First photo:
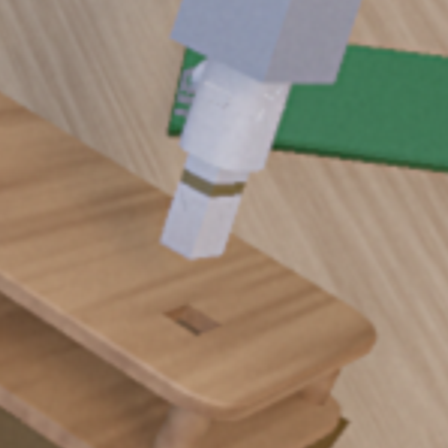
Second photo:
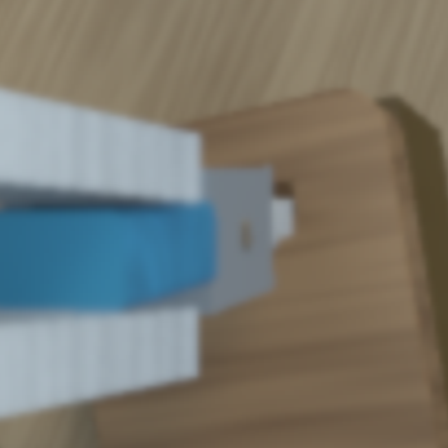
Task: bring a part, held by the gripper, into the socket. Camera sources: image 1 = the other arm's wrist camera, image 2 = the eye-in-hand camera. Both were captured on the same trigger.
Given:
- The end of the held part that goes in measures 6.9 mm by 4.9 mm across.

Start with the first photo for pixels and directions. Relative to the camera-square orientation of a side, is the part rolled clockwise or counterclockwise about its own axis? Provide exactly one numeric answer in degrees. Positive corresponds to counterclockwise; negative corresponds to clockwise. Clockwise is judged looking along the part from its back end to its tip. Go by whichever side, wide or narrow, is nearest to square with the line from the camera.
-32

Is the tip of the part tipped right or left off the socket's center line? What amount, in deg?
6° right

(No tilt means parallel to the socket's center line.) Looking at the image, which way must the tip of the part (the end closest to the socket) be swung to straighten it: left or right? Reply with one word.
left

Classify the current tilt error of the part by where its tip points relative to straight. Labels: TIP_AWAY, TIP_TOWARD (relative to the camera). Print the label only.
TIP_TOWARD

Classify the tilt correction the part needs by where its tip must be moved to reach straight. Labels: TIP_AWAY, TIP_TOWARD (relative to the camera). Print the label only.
TIP_AWAY

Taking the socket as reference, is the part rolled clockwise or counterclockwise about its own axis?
clockwise
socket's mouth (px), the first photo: (192, 319)
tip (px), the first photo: (191, 249)
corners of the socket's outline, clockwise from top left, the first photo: (161, 313), (187, 303), (222, 325), (196, 335)
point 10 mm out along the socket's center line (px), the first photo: (223, 250)
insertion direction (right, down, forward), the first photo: [-0.40, 0.89, 0.21]
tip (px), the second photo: (269, 217)
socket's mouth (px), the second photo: (271, 201)
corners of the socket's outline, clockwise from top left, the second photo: (246, 189), (291, 180), (297, 215), (252, 223)
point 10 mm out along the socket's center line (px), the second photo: (250, 197)
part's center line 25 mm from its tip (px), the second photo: (211, 228)
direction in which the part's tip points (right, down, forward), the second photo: [0.34, -0.07, 0.94]
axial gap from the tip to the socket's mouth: 9 mm
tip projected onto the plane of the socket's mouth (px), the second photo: (287, 220)
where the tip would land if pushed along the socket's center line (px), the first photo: (164, 309)
